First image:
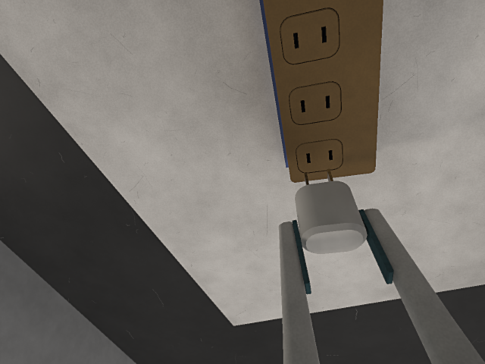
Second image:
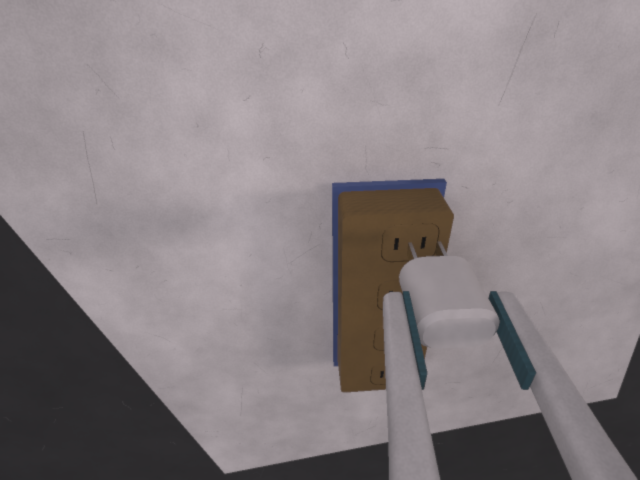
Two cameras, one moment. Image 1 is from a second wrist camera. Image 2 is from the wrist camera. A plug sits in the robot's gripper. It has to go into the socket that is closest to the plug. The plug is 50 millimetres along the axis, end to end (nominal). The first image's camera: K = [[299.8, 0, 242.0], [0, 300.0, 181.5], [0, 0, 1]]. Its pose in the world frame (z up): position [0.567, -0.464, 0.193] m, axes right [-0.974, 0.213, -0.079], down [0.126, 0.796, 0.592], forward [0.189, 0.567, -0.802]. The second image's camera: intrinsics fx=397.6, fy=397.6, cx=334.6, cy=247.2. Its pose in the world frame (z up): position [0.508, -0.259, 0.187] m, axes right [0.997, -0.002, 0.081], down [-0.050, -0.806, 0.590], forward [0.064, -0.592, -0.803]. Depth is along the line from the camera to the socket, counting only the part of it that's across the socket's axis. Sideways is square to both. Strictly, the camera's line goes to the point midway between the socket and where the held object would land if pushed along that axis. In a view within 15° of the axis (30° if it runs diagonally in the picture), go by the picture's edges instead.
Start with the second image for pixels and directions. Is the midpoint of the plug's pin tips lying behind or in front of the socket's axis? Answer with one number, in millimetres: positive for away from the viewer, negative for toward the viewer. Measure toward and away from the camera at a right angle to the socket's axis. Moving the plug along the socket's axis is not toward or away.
-3.4

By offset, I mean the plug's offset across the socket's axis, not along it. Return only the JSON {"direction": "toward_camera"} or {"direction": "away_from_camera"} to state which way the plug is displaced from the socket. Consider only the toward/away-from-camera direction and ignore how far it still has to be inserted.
{"direction": "toward_camera"}

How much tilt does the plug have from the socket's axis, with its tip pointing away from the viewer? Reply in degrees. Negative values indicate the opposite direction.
2

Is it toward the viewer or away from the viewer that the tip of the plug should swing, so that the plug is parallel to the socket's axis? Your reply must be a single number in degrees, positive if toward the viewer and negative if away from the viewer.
2
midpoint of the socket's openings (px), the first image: [319, 156]
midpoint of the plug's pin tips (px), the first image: [317, 174]
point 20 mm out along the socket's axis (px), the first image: [324, 176]
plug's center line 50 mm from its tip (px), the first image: [334, 242]
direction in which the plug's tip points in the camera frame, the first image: [0.05, -0.61, 0.79]
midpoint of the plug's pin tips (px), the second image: [423, 247]
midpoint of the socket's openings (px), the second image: [409, 243]
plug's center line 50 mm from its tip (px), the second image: [459, 333]
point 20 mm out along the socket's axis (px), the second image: [420, 270]
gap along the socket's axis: 10.4 mm
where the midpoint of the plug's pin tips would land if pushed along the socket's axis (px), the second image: [417, 234]
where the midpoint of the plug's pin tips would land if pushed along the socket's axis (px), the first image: [314, 164]

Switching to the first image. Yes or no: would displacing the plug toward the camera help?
Yes

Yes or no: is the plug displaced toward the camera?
No
